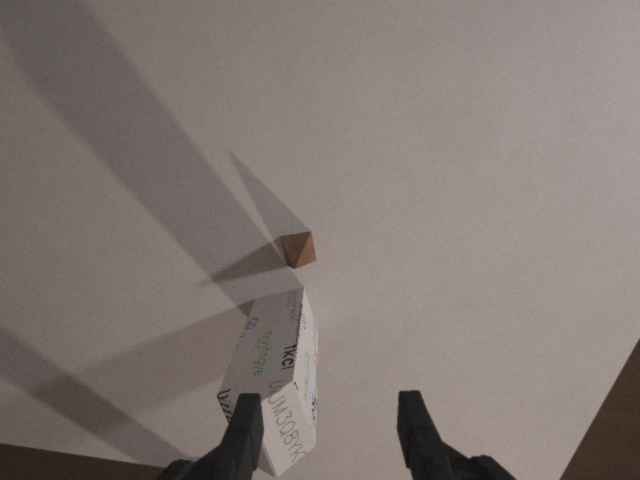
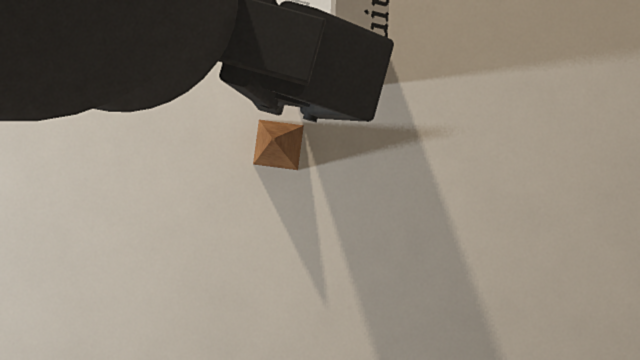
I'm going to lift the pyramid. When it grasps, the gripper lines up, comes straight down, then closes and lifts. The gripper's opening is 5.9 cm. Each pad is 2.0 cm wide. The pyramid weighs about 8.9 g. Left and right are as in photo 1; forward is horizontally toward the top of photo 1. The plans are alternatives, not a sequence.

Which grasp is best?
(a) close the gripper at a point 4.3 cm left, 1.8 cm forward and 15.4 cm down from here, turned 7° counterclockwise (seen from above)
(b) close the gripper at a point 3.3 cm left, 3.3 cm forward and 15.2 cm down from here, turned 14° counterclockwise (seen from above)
(a)

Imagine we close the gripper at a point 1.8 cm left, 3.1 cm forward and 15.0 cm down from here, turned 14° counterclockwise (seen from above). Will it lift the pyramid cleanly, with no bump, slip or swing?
No.

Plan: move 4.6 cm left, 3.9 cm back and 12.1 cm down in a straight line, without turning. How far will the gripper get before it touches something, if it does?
About 9.1 cm

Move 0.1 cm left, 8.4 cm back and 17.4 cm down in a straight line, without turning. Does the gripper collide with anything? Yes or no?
Yes

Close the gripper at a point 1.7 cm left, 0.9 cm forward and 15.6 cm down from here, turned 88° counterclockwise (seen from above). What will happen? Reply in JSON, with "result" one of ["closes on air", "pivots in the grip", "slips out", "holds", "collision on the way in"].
{"result": "collision on the way in"}
